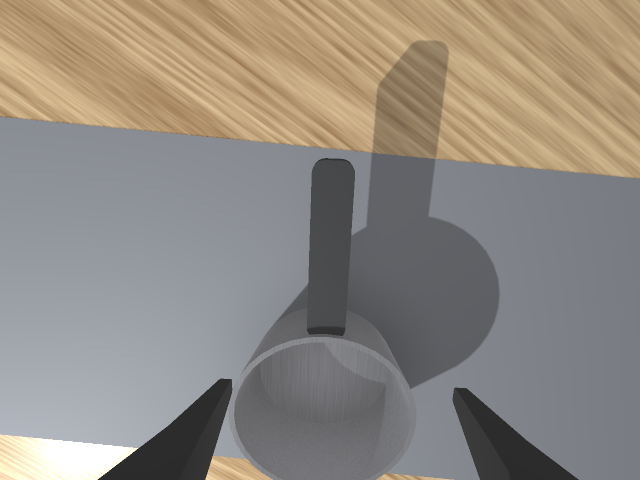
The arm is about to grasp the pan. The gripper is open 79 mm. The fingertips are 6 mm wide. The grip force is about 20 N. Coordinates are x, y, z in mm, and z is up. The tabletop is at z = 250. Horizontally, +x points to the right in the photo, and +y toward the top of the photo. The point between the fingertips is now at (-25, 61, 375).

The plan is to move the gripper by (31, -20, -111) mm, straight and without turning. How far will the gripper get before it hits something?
About 85 mm

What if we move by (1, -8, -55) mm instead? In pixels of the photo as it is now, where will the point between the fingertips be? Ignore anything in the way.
(339, 330)

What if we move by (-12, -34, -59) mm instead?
(315, 368)

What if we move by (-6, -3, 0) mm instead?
(324, 395)

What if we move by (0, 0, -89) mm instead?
(337, 288)

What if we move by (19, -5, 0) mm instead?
(395, 402)

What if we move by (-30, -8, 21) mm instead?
(246, 453)
